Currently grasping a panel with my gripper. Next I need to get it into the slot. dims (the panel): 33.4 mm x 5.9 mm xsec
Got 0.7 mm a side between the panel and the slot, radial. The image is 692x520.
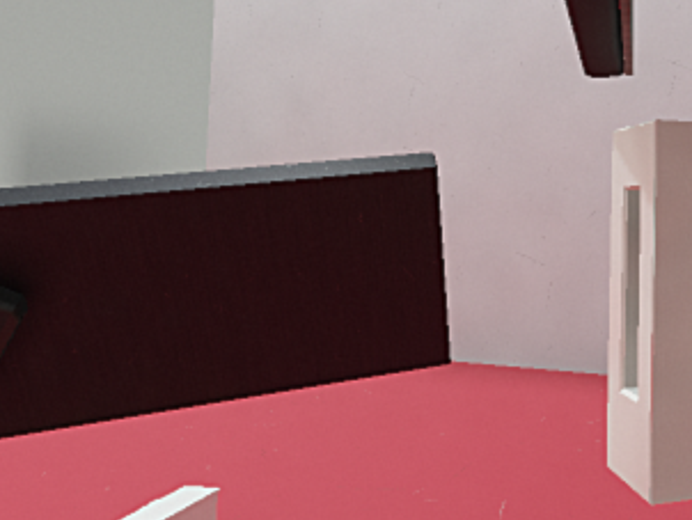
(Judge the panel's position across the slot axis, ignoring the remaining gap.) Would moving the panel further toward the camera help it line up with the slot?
No
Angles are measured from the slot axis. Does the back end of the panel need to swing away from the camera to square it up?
No
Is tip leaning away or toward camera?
toward
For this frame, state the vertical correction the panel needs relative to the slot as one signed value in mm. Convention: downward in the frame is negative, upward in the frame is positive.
-5.2 mm
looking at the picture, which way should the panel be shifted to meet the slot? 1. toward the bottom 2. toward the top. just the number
1
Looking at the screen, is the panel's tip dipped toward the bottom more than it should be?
No
